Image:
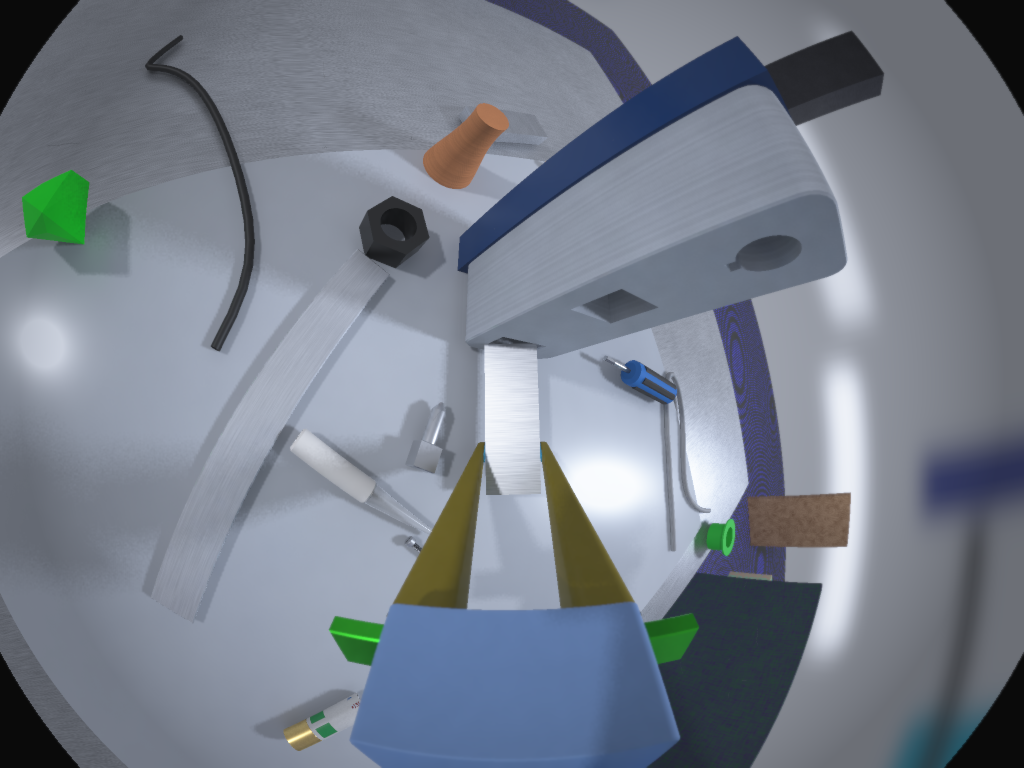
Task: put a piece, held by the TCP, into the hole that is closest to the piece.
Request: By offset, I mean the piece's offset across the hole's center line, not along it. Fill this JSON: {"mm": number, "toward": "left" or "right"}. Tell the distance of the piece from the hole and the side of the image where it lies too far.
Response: {"mm": 4, "toward": "left"}
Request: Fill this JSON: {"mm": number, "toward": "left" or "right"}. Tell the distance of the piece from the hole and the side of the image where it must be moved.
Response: {"mm": 4, "toward": "right"}
